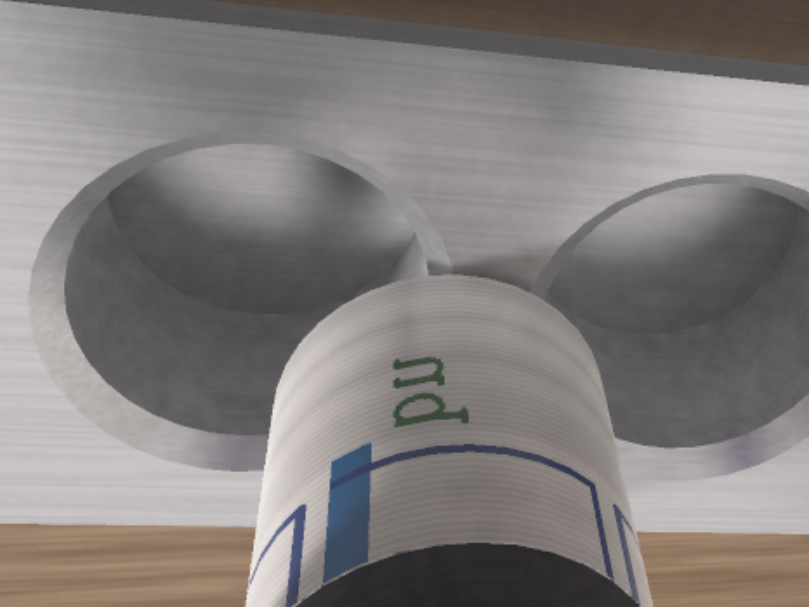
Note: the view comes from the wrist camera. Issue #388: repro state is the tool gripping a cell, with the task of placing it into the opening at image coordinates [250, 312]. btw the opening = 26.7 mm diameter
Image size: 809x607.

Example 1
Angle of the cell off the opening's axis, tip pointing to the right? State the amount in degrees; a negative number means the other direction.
0
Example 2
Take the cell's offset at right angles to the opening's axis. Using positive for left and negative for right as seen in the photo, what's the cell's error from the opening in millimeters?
-15 mm
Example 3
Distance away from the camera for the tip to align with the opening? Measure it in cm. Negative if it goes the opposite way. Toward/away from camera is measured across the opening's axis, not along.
-0.9
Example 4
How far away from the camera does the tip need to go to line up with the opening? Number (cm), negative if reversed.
-0.9
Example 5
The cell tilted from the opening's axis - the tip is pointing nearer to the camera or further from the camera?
further
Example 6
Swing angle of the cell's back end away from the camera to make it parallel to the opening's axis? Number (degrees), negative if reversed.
3
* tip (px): (441, 412)
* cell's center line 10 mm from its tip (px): (445, 494)
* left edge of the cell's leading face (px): (273, 413)
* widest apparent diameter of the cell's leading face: 330 px
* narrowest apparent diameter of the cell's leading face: 265 px
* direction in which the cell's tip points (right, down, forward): [-0.20, -0.39, 0.90]
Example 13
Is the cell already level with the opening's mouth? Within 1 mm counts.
yes
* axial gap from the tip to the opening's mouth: 0.1 cm
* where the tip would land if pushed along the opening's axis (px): (441, 406)
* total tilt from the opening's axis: 3 degrees
